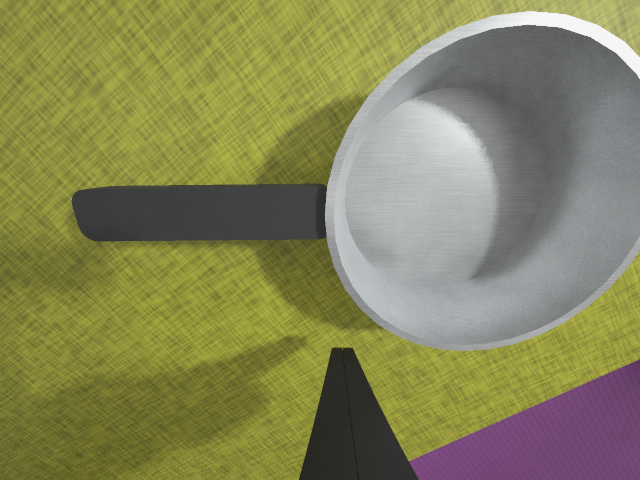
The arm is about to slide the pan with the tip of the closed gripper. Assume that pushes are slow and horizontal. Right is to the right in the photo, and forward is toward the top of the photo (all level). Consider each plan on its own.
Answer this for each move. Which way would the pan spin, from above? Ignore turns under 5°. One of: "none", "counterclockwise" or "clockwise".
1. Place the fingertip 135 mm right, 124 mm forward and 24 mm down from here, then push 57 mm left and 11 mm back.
counterclockwise
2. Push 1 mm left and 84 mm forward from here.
clockwise
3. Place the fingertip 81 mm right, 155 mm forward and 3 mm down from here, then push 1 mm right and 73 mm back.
clockwise
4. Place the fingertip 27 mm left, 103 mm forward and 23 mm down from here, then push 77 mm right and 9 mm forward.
clockwise
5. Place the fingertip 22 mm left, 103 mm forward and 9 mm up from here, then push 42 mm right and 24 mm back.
counterclockwise
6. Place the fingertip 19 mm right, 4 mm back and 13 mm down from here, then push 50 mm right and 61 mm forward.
counterclockwise
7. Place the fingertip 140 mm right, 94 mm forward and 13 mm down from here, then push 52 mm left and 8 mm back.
none
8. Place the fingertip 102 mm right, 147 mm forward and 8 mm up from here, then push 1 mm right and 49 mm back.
clockwise
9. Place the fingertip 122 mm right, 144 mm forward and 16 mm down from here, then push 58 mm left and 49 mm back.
none
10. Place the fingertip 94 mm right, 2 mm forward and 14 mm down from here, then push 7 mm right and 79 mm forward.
counterclockwise
